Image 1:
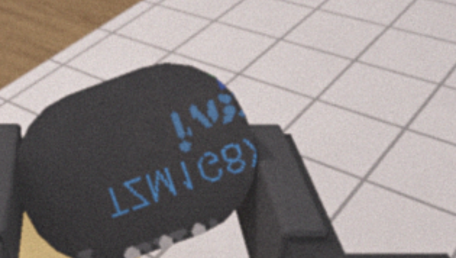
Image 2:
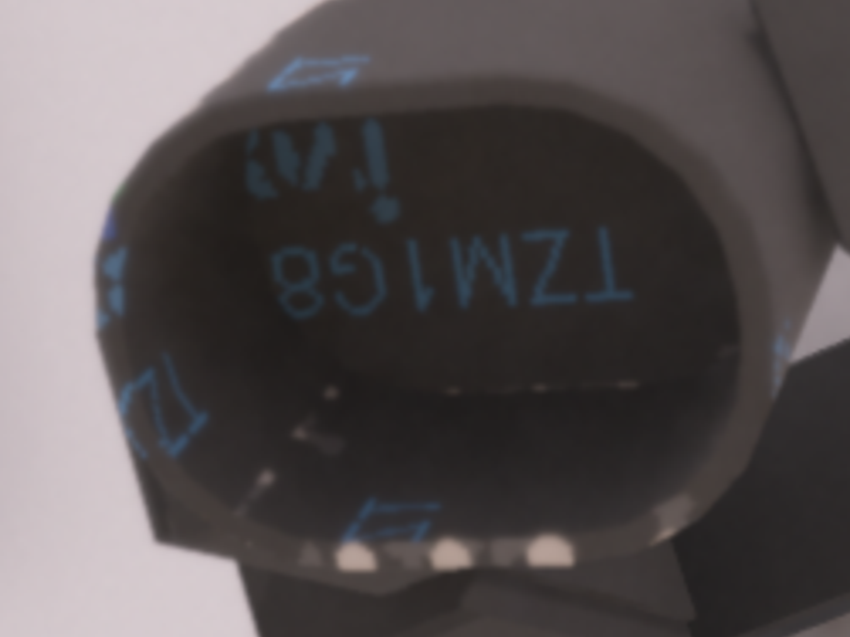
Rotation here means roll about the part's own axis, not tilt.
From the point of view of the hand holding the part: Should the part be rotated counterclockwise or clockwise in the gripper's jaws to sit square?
Clockwise
